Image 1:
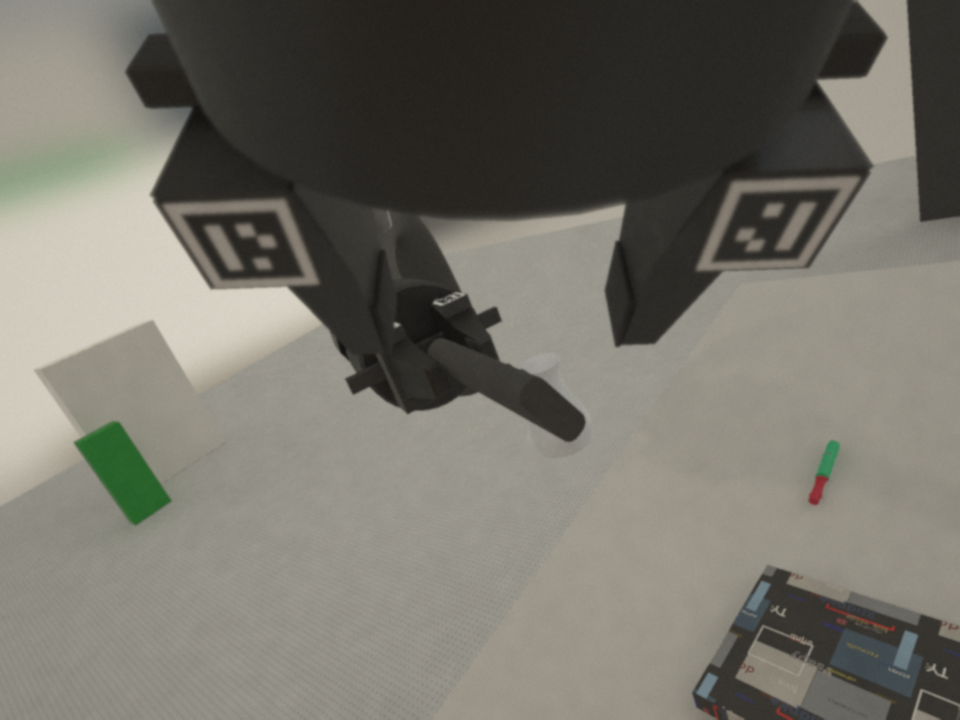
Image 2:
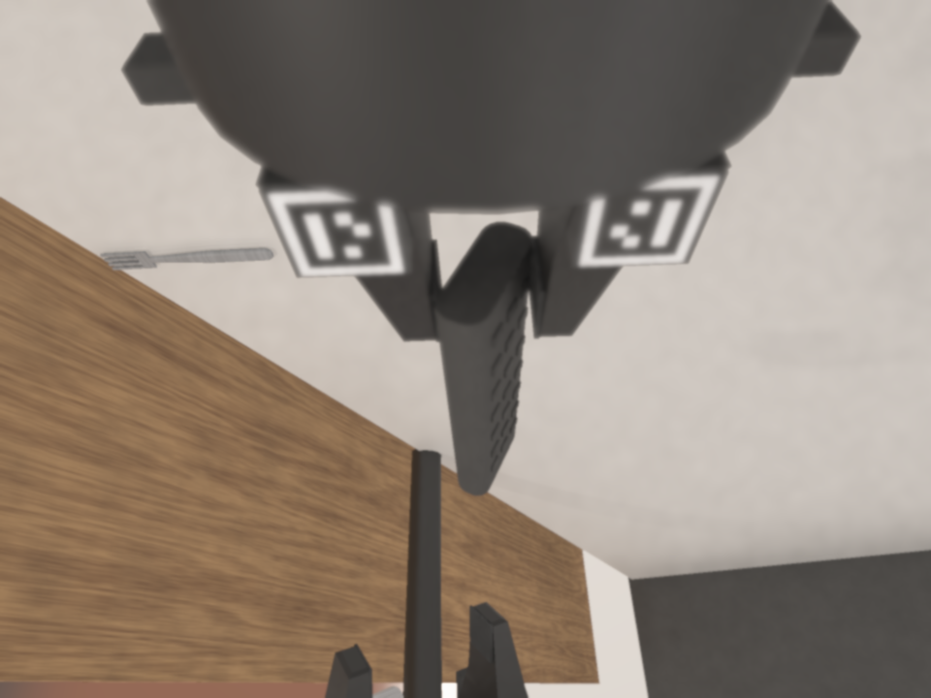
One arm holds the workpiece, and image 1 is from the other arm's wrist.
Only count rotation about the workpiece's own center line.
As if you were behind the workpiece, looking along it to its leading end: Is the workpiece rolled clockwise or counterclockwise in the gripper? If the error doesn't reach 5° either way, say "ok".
Clockwise
